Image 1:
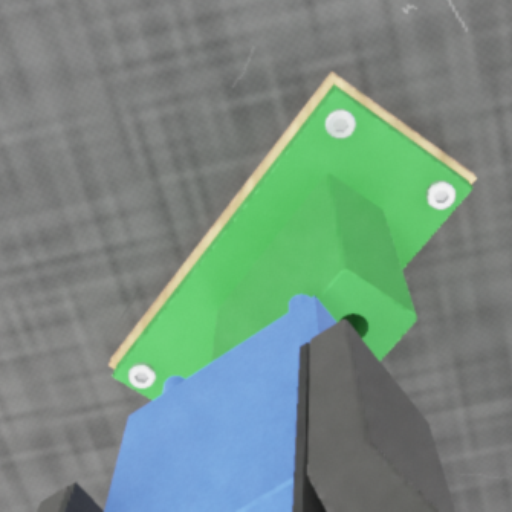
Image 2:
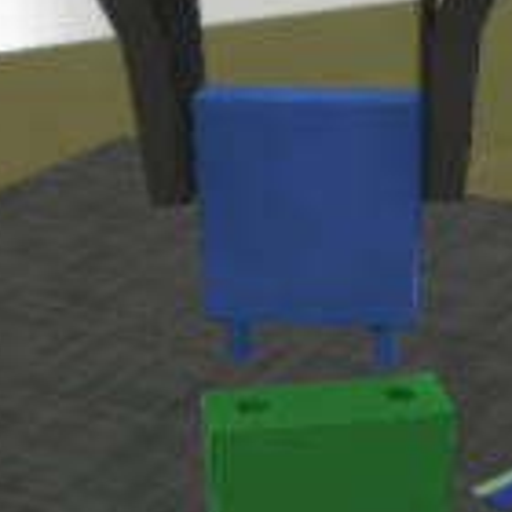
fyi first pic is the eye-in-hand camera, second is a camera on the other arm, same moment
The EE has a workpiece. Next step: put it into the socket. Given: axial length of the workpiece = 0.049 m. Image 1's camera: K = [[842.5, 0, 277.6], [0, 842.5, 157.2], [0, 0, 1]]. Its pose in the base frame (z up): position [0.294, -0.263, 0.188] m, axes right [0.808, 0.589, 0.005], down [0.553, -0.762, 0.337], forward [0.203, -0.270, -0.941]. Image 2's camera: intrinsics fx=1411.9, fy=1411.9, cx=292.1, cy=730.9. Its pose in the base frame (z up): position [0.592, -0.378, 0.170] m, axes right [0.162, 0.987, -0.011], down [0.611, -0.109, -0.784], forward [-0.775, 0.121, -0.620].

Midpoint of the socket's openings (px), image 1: (306, 381)
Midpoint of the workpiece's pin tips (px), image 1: (238, 344)
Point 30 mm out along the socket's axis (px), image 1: (313, 498)
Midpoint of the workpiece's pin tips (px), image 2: (310, 361)
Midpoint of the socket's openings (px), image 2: (326, 400)
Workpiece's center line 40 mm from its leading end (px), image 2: (309, 145)
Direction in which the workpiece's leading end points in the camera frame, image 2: [0.01, 0.78, 0.62]
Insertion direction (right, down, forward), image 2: [0.01, 0.78, 0.62]
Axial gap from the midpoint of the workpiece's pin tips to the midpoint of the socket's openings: 1 mm
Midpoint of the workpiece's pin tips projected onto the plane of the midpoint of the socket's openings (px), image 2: (310, 367)
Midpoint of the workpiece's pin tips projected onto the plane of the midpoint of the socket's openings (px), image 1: (238, 341)

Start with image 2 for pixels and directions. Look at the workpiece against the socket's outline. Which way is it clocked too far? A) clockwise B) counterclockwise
A

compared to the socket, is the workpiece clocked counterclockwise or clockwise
clockwise

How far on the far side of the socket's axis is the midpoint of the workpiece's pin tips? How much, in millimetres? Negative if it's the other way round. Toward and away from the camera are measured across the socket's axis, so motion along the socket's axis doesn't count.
15

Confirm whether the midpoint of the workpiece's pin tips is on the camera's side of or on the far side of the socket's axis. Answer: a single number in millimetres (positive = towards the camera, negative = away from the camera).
-15

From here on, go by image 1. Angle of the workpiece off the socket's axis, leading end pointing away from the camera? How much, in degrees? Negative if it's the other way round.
0
